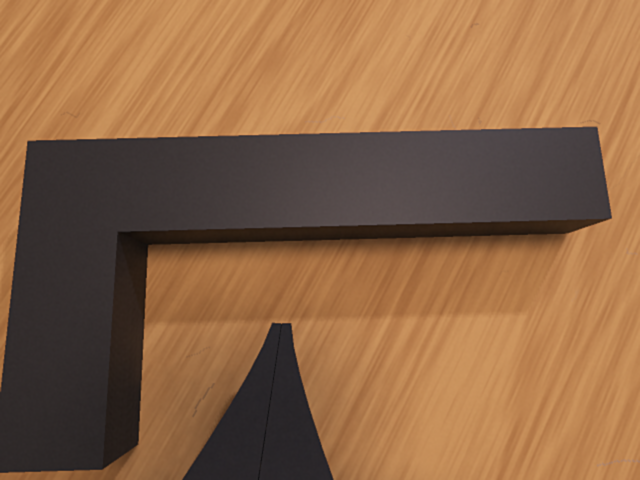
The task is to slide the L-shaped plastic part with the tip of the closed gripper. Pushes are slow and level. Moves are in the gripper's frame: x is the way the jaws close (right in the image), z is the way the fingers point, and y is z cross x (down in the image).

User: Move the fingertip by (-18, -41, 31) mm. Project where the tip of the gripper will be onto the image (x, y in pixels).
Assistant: (228, 161)

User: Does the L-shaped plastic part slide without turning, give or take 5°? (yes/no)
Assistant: yes
